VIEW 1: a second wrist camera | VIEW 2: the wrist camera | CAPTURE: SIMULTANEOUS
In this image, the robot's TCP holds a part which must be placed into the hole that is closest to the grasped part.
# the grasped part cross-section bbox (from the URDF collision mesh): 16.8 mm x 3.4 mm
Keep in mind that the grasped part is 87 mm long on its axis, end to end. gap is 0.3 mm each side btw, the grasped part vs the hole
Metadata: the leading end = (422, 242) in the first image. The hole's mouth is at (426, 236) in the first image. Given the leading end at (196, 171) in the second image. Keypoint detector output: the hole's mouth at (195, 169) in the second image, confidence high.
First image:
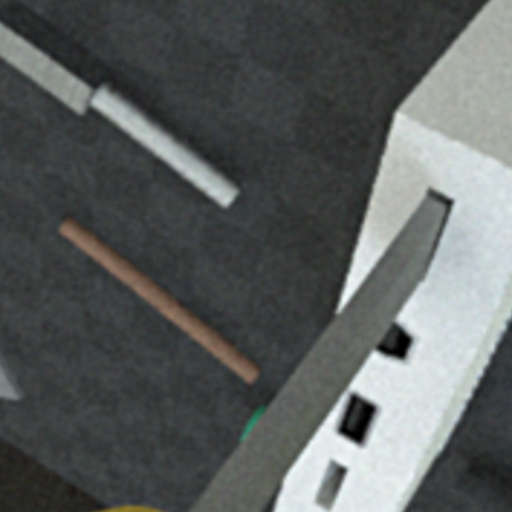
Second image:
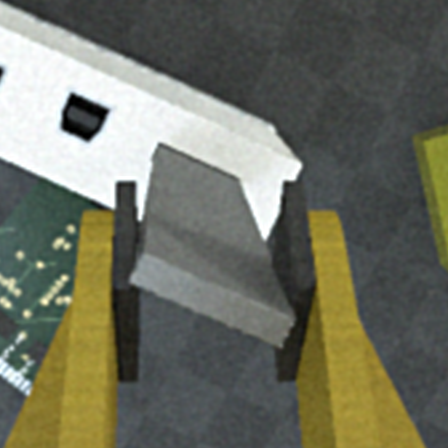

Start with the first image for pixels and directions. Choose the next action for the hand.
It's lined up and straight, so guide it straight in.

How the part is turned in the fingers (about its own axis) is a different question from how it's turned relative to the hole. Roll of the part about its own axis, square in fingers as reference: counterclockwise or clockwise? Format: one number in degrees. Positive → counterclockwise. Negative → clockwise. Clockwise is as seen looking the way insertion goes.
-25
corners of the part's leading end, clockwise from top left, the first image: (426, 194), (448, 206), (418, 286), (398, 275)
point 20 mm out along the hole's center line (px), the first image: (367, 321)
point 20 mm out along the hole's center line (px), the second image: (197, 187)
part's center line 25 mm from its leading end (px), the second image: (199, 194)
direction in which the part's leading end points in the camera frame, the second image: [0.01, -0.14, 0.99]
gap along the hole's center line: 1 mm
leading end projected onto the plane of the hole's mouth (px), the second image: (196, 170)
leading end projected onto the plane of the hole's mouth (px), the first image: (426, 236)
